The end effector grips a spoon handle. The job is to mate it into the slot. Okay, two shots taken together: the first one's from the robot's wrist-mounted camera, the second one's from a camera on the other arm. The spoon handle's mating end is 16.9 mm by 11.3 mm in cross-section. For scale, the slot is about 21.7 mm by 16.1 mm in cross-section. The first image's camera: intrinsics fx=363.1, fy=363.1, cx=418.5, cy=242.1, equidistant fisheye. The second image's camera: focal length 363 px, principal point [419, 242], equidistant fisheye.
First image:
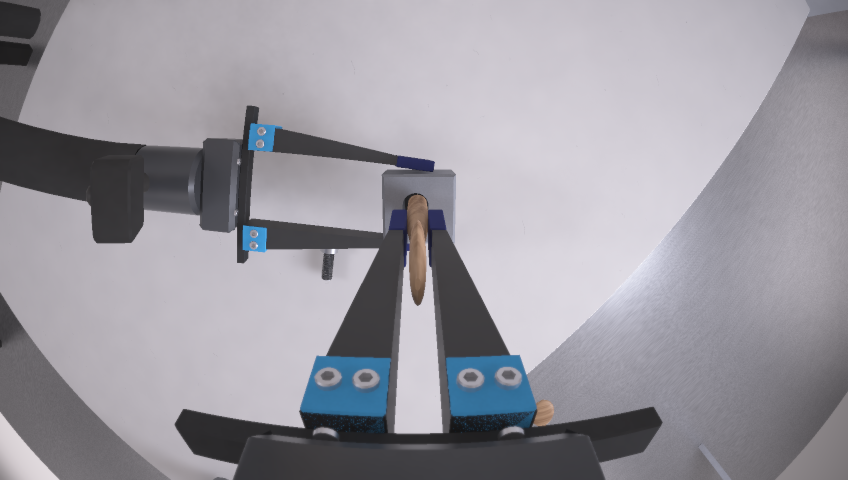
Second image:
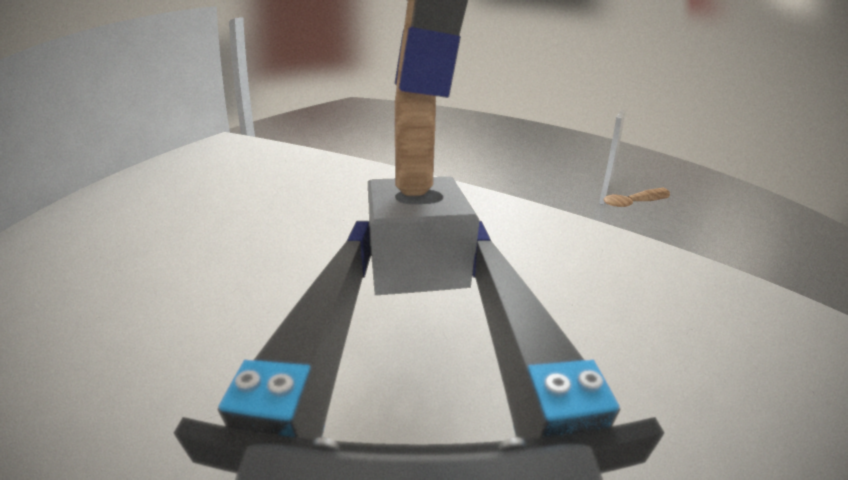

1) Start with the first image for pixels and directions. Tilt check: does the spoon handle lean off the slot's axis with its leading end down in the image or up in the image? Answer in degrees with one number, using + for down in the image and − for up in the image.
0
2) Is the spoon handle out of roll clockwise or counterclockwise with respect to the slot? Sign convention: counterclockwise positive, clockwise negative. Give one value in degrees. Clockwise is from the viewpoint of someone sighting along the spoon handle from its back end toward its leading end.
0
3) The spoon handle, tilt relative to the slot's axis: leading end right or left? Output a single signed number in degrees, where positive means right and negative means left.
0
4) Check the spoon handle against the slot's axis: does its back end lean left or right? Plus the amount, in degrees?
0°
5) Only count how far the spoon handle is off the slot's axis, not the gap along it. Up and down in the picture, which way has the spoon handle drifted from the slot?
Up
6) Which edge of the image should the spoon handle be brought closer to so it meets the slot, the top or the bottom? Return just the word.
bottom
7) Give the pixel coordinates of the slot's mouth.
[415, 210]
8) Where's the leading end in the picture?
[417, 207]
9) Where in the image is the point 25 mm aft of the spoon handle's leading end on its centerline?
[417, 215]
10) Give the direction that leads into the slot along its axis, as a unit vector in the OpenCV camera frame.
[0.00, -0.28, 0.96]
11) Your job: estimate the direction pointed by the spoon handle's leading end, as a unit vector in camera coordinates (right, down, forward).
[0.00, -0.27, 0.96]
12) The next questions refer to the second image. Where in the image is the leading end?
[414, 192]
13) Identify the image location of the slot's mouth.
[419, 196]
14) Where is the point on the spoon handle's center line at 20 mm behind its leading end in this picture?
[414, 149]
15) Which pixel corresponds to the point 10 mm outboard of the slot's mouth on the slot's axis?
[419, 175]
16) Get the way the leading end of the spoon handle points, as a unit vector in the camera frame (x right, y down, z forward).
[-0.02, 0.85, 0.52]
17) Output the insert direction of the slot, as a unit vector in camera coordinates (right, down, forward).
[-0.02, 0.85, 0.52]
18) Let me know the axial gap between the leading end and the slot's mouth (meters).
0.0015
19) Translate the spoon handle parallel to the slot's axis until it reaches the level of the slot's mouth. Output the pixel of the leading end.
[414, 195]
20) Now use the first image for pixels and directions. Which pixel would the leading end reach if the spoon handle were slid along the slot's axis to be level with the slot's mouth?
[417, 206]
